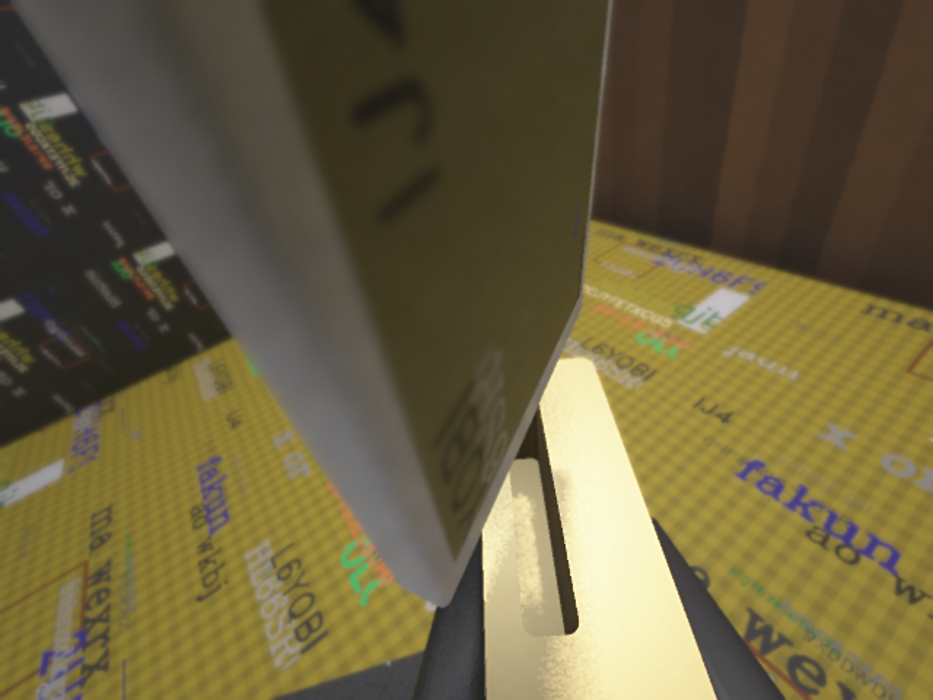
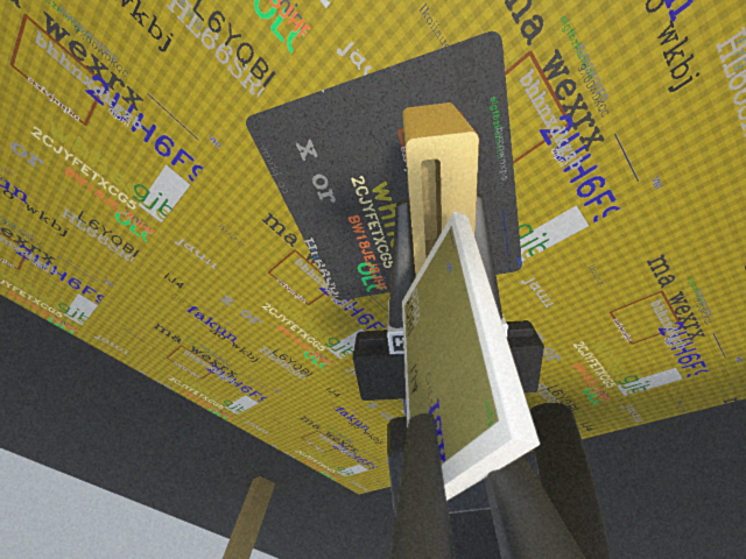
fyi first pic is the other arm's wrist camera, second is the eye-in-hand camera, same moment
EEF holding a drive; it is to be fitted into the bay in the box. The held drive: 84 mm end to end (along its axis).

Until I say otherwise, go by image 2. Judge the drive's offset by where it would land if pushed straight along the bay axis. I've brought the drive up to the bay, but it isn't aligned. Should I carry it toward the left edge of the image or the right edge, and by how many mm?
The right edge, 4 mm
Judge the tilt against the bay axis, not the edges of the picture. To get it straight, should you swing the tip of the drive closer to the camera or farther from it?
farther
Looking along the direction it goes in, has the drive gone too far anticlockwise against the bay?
No
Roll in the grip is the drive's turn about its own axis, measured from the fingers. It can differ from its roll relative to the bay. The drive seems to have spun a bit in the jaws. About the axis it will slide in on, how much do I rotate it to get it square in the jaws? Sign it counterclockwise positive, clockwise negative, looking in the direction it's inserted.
26°
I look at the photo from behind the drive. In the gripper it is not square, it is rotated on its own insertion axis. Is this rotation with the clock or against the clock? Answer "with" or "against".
with
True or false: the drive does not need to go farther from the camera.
True
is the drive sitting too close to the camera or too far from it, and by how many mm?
too far from the camera, 8 mm
